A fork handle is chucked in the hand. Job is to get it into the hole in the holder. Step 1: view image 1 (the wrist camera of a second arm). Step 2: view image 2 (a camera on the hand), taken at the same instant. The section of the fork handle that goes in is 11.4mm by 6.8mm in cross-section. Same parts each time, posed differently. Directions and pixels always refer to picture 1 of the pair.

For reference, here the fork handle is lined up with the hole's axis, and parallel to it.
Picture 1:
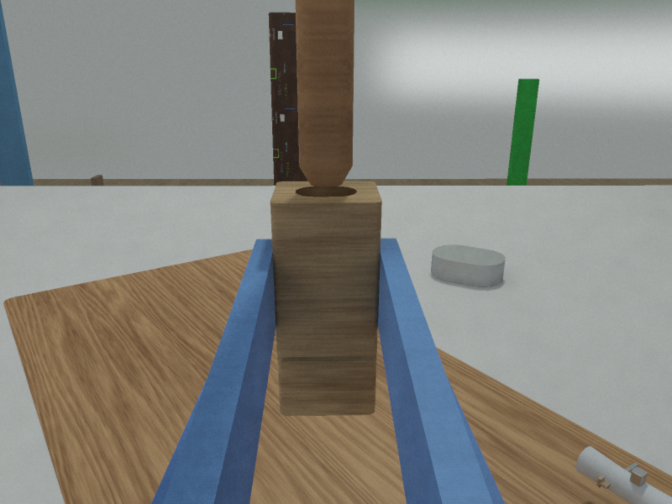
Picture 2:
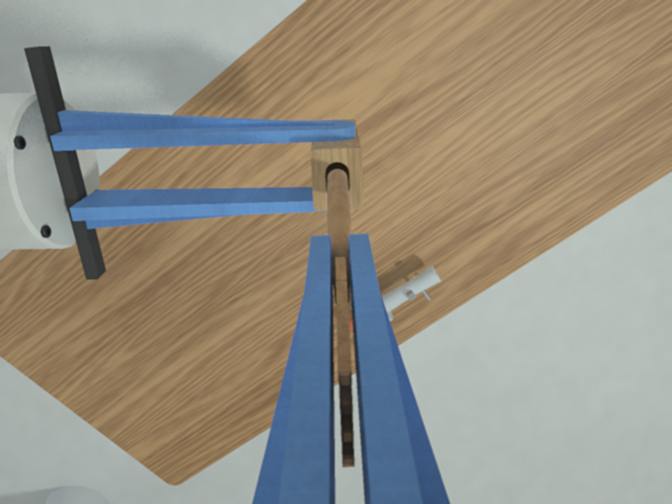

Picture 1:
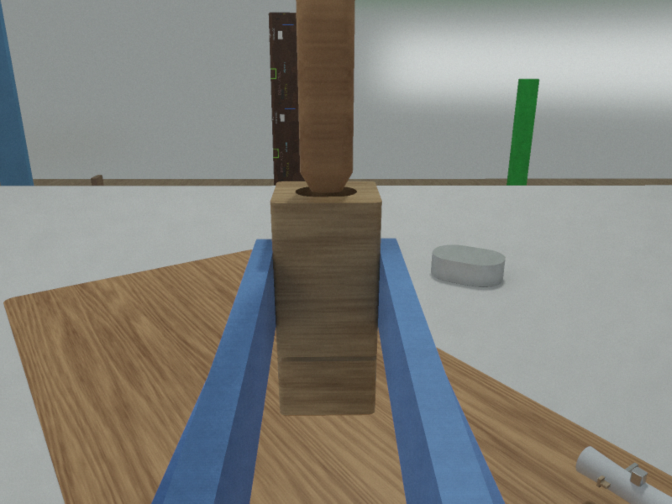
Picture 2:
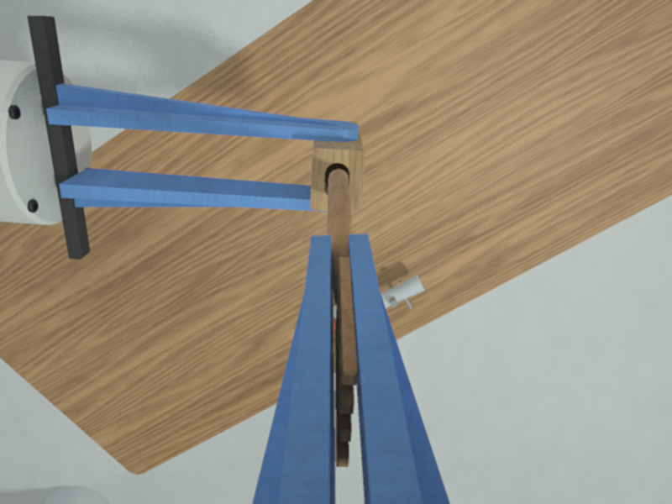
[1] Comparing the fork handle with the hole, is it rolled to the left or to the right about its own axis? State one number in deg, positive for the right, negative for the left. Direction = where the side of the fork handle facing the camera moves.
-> 0
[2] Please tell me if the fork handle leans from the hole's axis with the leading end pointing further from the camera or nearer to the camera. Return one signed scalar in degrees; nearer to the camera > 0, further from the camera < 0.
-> 0
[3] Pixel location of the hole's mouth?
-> [326, 191]
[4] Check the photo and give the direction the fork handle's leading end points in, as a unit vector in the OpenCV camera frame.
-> [0.00, 0.93, 0.36]

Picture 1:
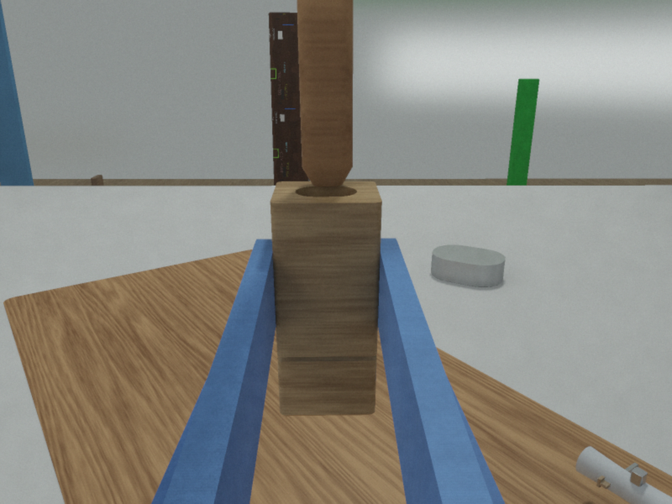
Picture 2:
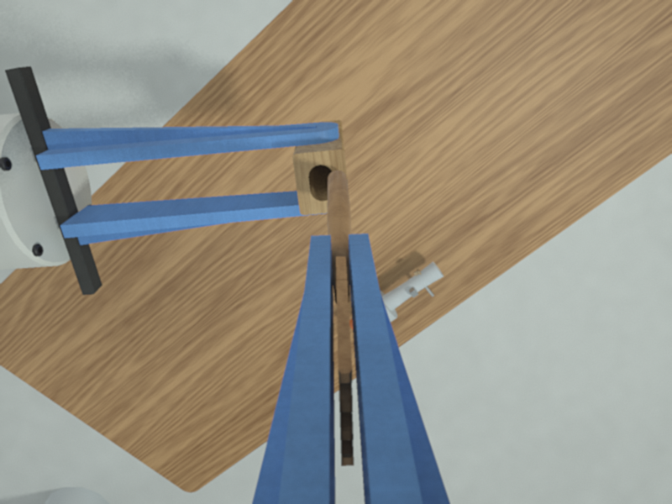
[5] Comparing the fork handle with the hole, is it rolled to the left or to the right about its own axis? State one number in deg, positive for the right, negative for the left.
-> -4
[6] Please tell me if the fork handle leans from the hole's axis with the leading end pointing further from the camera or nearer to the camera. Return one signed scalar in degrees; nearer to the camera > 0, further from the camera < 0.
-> 0
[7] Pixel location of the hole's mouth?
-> [326, 191]
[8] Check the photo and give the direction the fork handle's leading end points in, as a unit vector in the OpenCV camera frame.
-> [0.01, 0.93, 0.36]

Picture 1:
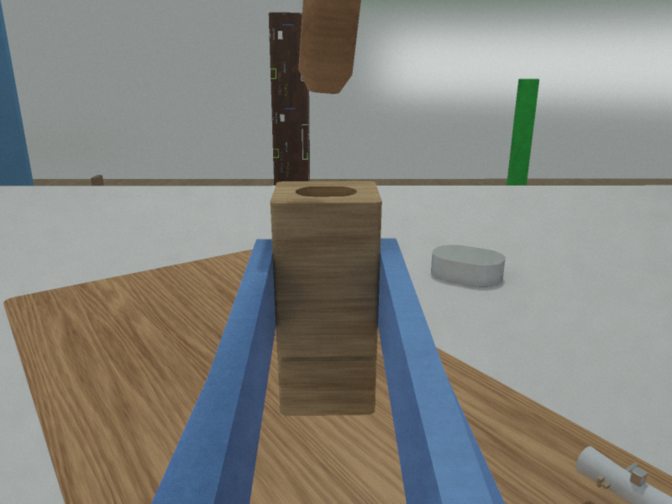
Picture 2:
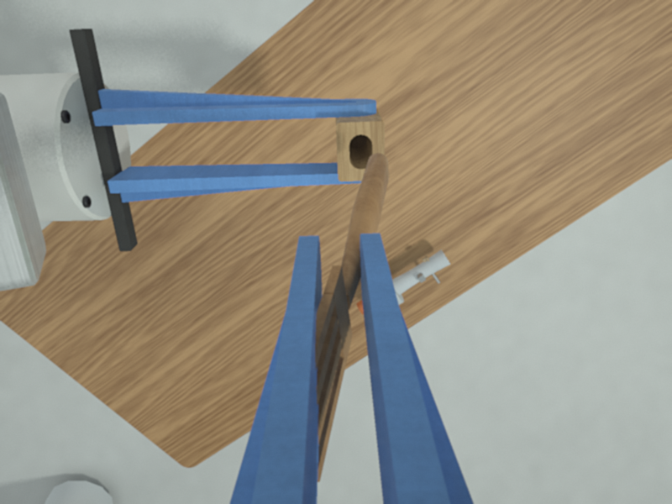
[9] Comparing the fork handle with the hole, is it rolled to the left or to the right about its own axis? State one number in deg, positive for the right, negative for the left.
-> +5
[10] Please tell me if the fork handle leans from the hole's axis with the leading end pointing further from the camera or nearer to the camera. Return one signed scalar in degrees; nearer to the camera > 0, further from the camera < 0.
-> -11
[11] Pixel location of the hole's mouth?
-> [326, 191]
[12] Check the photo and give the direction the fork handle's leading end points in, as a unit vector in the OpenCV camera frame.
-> [-0.11, 0.85, 0.52]

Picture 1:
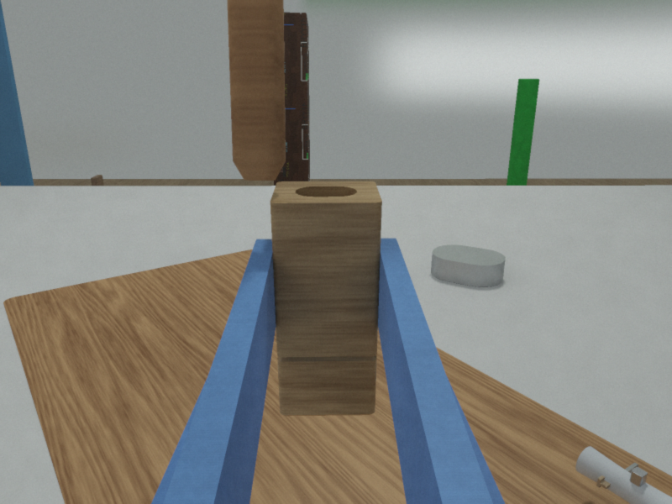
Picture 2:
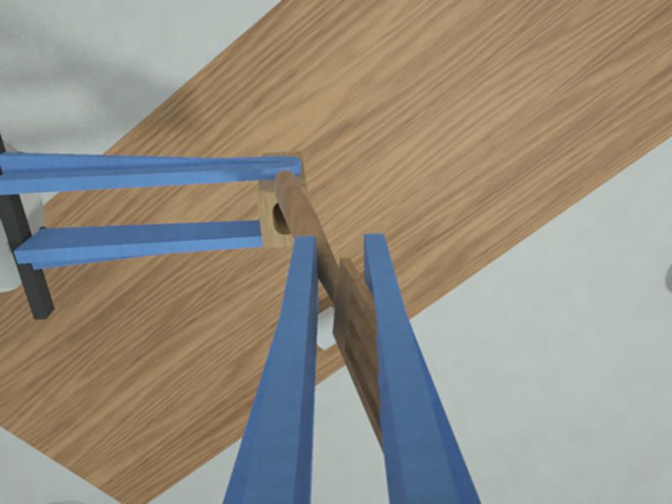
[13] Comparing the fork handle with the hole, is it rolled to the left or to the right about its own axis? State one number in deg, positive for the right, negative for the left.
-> -8
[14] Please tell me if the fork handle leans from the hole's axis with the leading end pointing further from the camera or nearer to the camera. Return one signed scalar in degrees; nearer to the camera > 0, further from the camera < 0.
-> +8
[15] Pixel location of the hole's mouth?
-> [326, 191]
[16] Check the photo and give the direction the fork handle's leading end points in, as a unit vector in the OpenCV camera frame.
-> [-0.01, 0.98, 0.22]
